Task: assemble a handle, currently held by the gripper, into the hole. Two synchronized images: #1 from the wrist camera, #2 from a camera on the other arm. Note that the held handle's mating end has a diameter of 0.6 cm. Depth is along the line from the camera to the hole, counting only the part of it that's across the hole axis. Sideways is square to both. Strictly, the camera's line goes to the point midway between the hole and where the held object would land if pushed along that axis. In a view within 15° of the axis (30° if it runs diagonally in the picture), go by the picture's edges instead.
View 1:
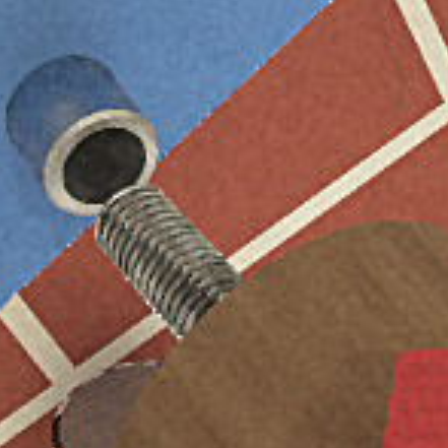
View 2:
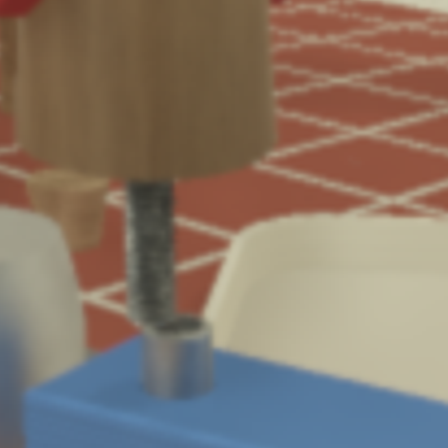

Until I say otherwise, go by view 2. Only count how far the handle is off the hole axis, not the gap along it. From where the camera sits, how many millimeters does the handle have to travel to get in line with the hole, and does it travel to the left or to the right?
3.1 mm, to the right
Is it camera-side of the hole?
Yes.
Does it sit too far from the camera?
No.
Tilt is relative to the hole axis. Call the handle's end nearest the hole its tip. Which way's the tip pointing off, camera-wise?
Away from the camera.
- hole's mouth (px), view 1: (104, 166)
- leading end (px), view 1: (128, 217)
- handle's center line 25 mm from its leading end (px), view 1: (322, 433)
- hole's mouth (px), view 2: (177, 324)
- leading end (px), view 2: (151, 317)
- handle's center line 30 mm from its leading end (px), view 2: (147, 81)
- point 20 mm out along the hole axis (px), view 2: (174, 168)
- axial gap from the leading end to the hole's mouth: 1.8 mm
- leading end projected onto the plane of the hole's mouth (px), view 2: (152, 331)
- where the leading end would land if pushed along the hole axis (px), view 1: (119, 203)
